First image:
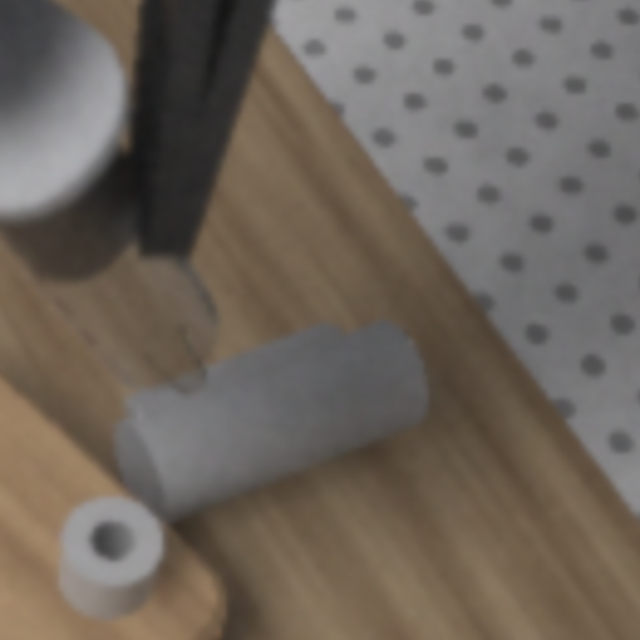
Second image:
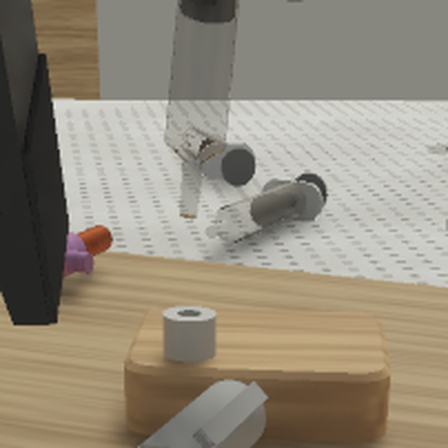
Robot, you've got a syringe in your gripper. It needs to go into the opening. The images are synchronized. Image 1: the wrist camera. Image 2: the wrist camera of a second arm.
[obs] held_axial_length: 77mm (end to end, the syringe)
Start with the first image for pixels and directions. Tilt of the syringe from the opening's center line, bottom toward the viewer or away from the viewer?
away
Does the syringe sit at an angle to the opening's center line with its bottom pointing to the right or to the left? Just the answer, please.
right
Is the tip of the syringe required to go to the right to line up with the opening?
no
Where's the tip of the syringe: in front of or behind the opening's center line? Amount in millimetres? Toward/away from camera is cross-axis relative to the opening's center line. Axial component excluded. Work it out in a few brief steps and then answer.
The first image: bottom at (190,379), opening at (112,540)
The second image: bottom at (188,216), opening at (189,313)
Let g be the gap along the axis, d the offset away from the first image's camera, and s the offset to the right in the first image
s ≈ 5.2 mm
In the first image it looks 17.8 mm out along the axis: 0.49 g + 0.87 d - 0.03 s = 17.8
In the second image it looks 18.6 mm out along the axis: 0.96 g - 0.23 d - 0.14 s = 18.6
Solving: g = 22.1 mm, d = 8.2 mm
Answer: 8.2 mm behind
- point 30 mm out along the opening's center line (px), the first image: (136,390)
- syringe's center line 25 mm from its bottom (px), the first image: (123,285)
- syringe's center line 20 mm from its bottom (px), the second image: (198,112)
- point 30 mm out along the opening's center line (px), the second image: (188,165)
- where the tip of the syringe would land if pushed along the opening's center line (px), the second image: (189,326)
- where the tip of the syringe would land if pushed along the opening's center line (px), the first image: (167,488)
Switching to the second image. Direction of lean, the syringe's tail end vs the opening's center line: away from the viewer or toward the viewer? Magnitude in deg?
25° away
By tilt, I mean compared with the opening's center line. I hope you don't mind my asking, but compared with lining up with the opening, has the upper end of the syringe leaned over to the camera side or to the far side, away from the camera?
Far side
